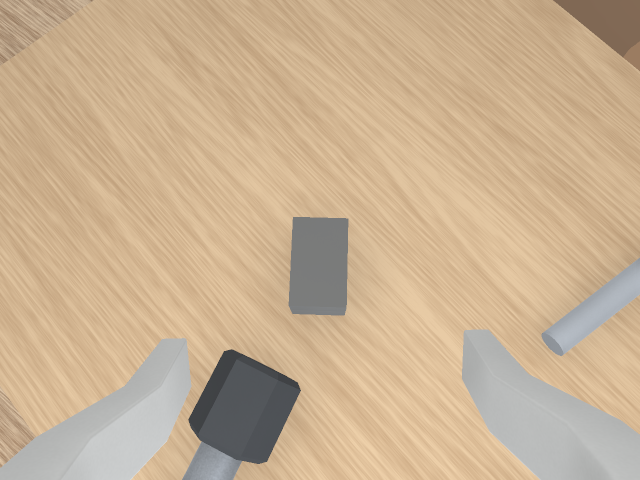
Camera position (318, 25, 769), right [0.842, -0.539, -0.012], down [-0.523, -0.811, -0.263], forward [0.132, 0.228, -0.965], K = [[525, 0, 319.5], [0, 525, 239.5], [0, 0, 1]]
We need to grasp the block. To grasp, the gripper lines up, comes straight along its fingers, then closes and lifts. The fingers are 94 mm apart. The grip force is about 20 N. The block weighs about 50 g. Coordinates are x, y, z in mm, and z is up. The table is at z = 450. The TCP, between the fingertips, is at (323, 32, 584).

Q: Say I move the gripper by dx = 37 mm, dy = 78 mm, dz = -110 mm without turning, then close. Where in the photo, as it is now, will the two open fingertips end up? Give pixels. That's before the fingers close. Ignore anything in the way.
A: (226, 221) and (386, 216)

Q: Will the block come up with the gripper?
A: Yes
